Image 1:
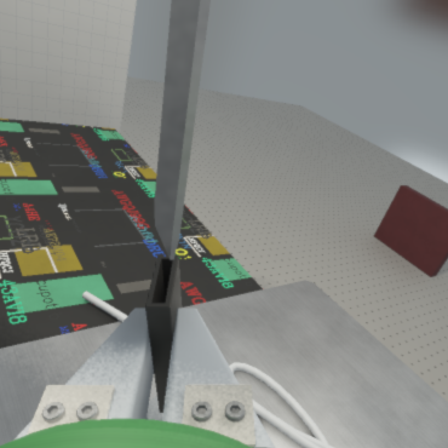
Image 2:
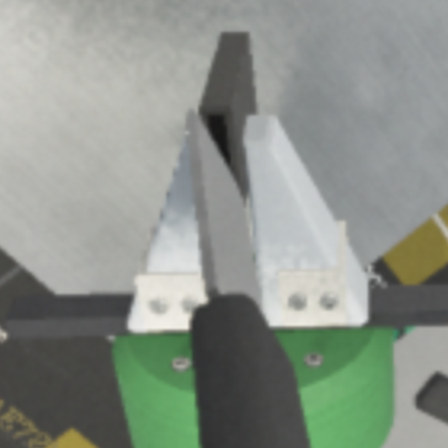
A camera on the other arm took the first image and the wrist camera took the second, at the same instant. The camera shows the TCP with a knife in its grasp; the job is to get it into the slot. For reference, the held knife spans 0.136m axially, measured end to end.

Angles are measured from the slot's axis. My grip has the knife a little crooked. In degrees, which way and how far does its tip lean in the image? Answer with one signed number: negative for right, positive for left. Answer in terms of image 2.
9°

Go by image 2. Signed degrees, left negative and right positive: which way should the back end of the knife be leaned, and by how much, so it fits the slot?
-9°

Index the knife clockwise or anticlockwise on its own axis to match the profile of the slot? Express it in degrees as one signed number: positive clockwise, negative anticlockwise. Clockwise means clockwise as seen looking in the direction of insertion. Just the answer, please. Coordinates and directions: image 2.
+21

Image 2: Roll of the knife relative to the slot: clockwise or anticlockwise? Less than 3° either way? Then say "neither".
anticlockwise

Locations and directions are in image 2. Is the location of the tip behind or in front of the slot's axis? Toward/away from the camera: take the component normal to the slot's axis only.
in front

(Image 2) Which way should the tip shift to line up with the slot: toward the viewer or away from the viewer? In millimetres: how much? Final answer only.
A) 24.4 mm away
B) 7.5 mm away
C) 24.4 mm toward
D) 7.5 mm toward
B
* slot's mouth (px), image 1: (163, 279)
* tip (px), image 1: (163, 241)
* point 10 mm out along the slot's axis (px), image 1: (160, 252)
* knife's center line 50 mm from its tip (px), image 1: (181, 72)
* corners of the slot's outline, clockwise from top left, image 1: (161, 258), (173, 258), (165, 303), (151, 303)
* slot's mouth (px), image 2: (221, 163)
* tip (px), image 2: (213, 147)
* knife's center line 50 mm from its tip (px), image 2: (231, 265)
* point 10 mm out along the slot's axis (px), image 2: (217, 183)
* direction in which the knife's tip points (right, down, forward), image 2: [-0.23, -0.59, 0.77]
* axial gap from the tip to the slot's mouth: 9.0 mm
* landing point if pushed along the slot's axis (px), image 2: (217, 130)
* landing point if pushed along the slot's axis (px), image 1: (165, 264)
